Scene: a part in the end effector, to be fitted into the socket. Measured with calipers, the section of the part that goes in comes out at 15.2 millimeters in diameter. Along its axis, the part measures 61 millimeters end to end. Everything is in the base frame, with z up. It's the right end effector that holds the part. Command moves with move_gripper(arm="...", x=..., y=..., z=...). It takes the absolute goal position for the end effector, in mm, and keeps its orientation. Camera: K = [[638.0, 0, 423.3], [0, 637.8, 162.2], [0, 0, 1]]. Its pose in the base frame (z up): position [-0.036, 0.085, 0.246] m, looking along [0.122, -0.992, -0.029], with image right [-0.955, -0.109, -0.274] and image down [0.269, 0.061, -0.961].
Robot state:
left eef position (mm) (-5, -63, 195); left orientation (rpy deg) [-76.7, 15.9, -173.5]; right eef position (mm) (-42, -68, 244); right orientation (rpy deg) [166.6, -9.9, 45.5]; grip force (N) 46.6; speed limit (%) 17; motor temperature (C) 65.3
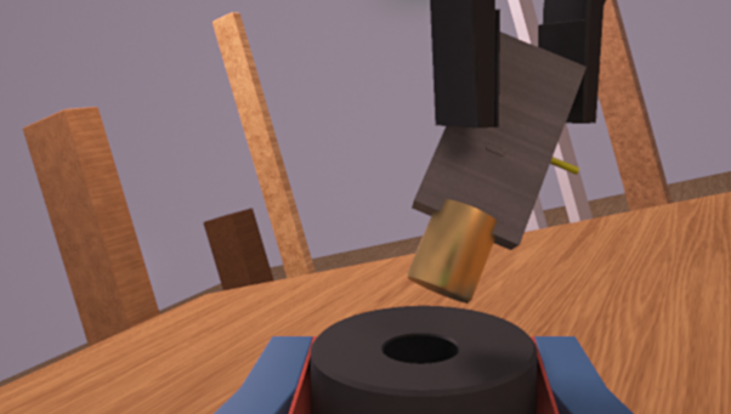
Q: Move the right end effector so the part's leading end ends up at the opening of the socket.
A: move_gripper(arm="right", x=-35, y=-69, z=232)
